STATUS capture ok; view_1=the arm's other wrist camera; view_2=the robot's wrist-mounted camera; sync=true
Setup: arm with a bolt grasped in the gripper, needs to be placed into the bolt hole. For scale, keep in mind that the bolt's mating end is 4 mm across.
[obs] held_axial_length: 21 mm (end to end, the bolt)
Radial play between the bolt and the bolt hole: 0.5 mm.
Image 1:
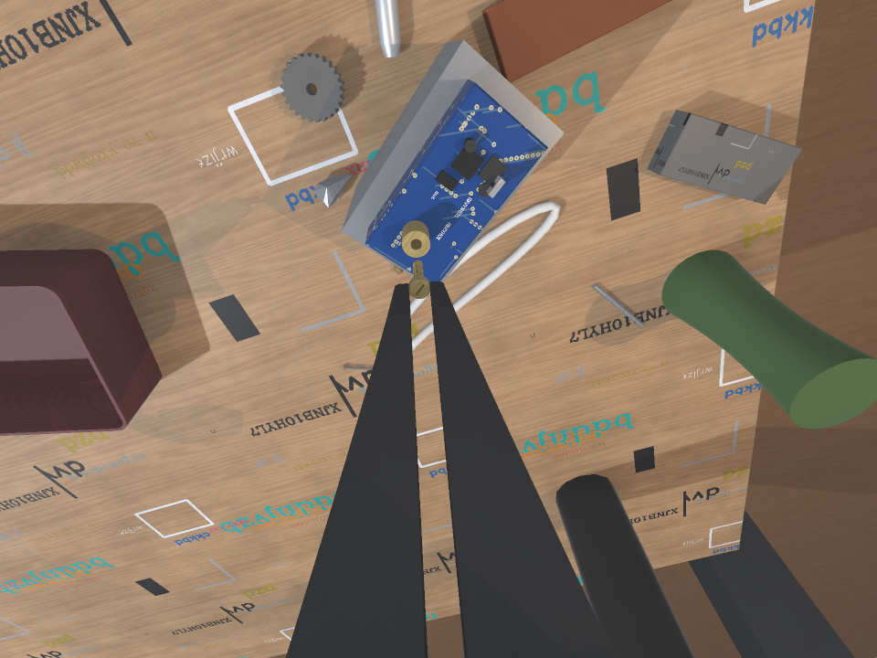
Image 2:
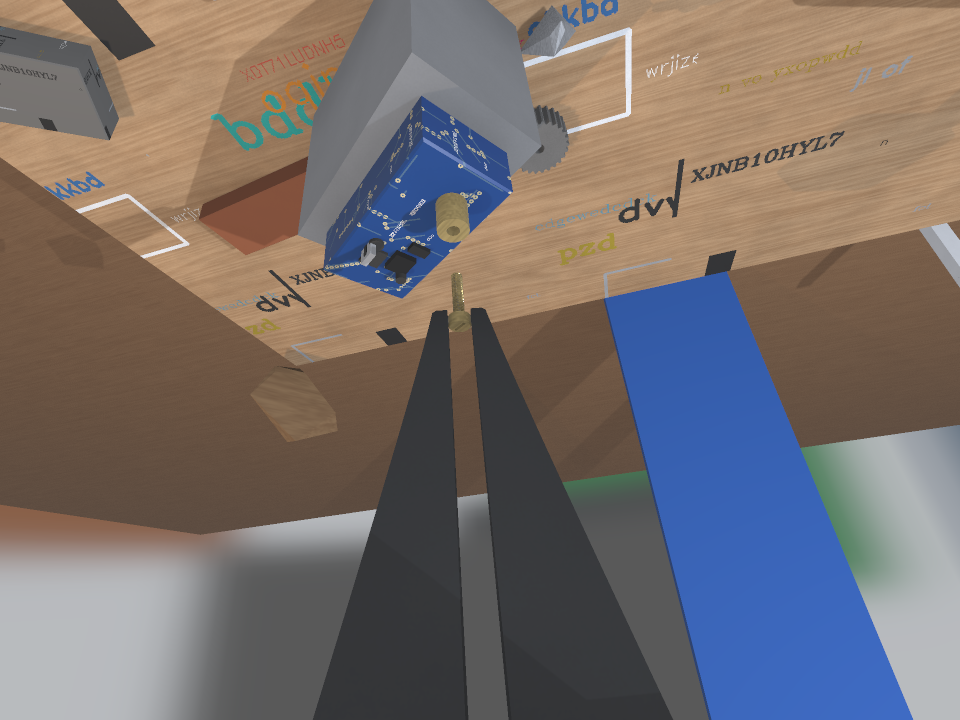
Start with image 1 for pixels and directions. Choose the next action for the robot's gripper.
It's lined up and straight, so guide it straight in.
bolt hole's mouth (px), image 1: (416, 244)
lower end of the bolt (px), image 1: (417, 264)
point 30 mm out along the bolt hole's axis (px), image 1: (418, 274)
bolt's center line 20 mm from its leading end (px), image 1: (419, 288)
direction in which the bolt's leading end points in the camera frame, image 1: [-0.07, -0.55, 0.83]
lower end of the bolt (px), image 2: (456, 275)
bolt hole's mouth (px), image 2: (453, 231)
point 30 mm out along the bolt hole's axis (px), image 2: (458, 296)
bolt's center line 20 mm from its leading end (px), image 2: (459, 323)
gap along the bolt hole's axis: 21 mm
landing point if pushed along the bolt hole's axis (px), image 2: (453, 231)
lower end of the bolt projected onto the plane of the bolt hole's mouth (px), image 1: (416, 244)
